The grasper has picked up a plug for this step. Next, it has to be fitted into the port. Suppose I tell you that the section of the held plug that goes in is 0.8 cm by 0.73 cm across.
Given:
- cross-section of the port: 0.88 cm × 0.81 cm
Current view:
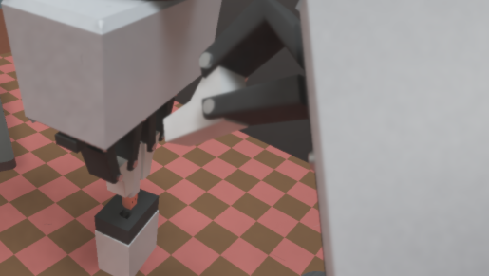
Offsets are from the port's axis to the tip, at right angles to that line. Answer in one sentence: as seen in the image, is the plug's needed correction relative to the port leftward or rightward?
Its needed correction is leftward.
